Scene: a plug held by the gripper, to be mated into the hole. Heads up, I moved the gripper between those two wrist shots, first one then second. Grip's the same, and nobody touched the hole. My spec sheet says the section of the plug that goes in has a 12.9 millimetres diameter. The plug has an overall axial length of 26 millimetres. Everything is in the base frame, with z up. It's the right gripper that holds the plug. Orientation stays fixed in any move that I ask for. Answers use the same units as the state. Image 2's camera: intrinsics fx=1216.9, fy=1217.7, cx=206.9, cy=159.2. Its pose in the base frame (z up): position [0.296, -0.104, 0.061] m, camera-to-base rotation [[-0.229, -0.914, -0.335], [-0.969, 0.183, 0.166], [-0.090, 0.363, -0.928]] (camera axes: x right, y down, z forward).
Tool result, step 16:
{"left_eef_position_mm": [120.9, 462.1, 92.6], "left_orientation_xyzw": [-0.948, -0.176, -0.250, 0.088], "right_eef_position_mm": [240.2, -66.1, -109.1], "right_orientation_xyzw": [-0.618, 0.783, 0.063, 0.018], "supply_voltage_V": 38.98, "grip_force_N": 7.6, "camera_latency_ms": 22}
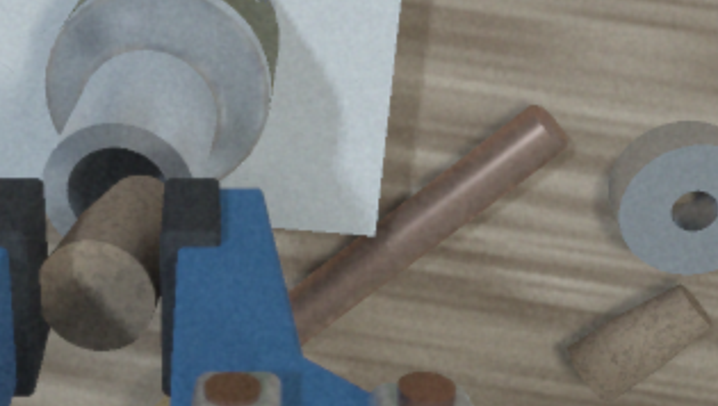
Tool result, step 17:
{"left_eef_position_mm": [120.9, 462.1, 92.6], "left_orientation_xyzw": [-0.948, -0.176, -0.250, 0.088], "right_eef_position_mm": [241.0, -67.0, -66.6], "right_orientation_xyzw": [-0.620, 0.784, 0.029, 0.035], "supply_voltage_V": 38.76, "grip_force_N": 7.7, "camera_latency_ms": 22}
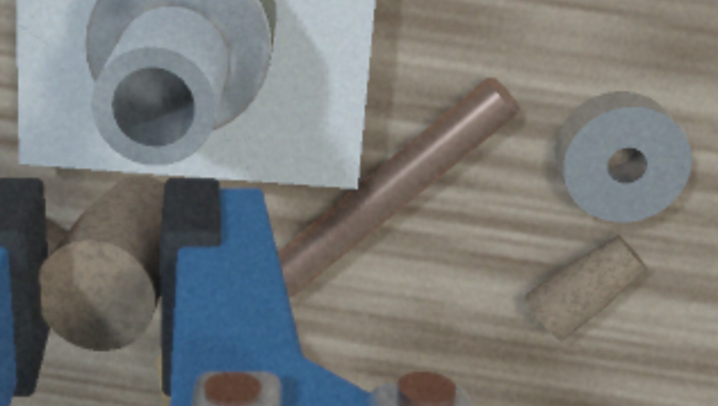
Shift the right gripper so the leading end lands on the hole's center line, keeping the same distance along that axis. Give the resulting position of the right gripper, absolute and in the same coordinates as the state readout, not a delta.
[241.4, -62.7, -66.6]

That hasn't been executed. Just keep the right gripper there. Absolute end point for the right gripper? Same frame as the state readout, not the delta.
[241.0, -67.0, -66.6]
